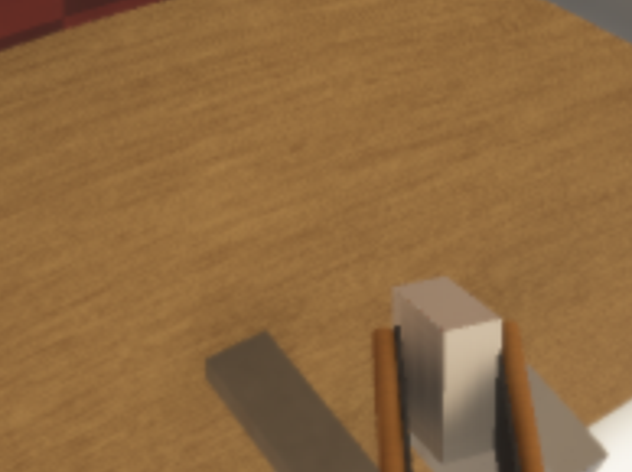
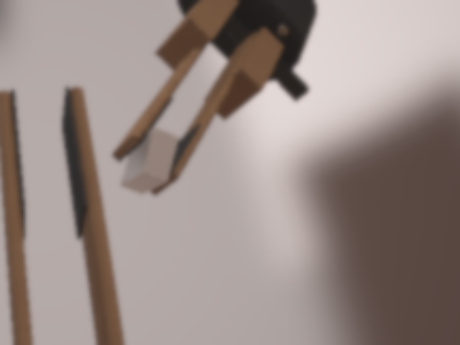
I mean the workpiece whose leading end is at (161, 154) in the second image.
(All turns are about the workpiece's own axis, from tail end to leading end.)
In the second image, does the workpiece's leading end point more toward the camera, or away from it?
toward
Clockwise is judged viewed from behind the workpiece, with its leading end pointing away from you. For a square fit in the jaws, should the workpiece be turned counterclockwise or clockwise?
counterclockwise
